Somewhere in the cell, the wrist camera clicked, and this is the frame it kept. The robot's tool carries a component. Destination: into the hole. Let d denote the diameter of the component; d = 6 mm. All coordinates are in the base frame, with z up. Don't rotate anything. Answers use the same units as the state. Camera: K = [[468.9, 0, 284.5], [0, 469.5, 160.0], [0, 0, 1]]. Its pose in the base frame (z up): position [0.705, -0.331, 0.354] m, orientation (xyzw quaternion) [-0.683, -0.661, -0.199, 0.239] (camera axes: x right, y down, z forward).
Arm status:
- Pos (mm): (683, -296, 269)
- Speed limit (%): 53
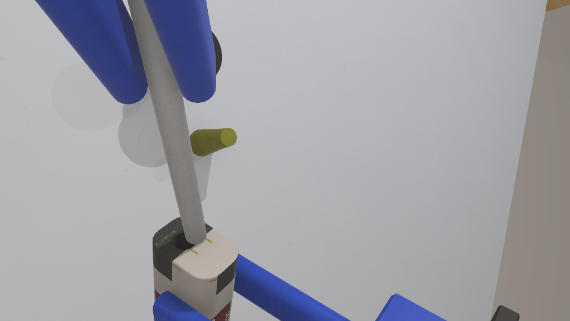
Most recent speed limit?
53%
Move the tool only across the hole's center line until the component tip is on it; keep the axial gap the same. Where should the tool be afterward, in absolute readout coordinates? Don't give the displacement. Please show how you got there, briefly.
Now at (683, -296, 269)
Move by (0, -3, -1)
x: 683 + 0 = 683
y: -296 - 3 = -299
z: 269 - 1 = 268
So: (683, -299, 268)
